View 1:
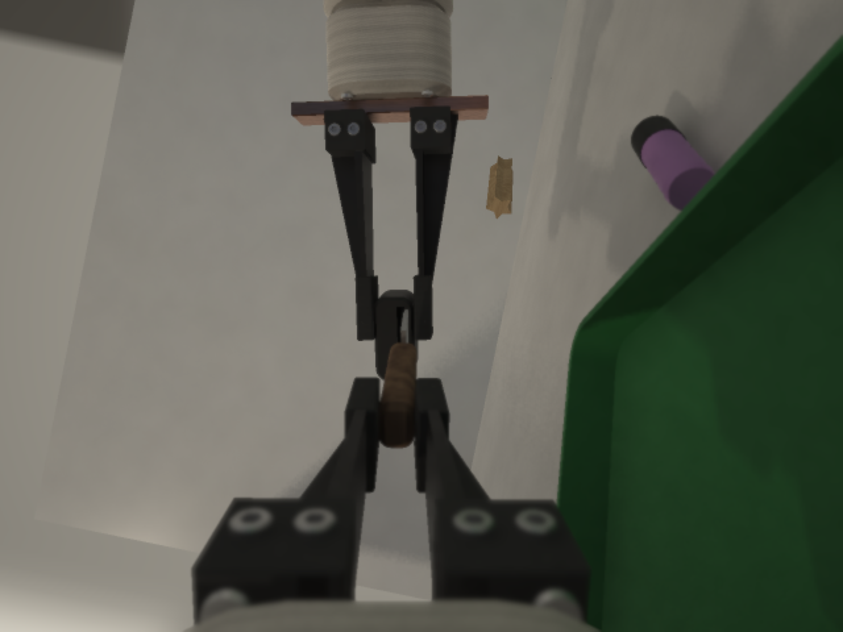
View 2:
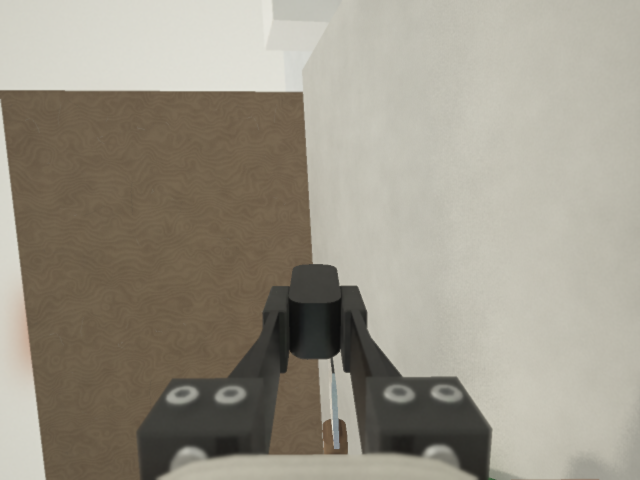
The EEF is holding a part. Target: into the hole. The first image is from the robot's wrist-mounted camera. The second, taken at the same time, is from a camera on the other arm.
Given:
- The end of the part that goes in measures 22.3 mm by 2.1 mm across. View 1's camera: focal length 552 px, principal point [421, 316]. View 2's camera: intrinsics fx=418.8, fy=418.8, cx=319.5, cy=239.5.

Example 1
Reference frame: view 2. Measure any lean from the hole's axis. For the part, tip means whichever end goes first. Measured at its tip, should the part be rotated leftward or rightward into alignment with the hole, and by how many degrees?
Rightward, 2.7°
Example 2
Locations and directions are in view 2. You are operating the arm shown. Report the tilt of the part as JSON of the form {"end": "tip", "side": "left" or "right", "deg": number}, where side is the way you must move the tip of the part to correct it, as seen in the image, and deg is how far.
{"end": "tip", "side": "right", "deg": 2.7}
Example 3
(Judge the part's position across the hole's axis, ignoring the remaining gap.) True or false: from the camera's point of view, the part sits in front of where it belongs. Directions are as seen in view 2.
True
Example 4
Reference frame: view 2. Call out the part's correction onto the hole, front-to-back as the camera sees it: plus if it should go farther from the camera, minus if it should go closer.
+1.2 mm
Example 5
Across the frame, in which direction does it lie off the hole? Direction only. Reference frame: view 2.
right
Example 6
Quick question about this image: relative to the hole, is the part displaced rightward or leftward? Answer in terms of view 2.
It's displaced rightward.
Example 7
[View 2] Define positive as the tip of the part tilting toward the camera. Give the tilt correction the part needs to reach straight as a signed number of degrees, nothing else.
-3.1
